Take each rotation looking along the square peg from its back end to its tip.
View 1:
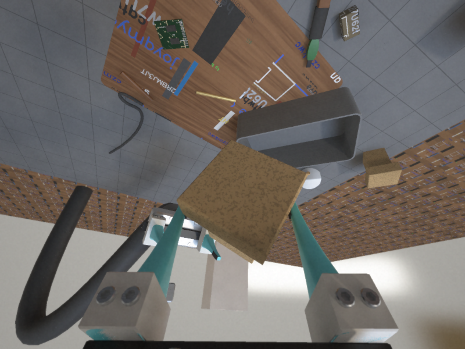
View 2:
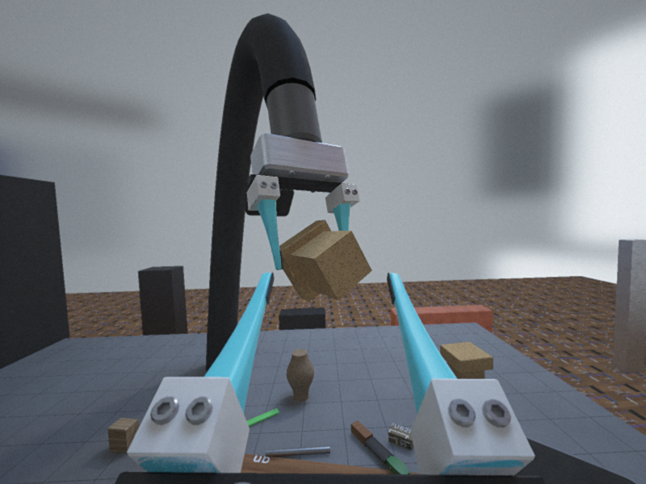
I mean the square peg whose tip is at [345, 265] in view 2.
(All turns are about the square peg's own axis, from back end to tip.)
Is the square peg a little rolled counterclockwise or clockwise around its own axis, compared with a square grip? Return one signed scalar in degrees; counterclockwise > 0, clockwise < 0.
-32
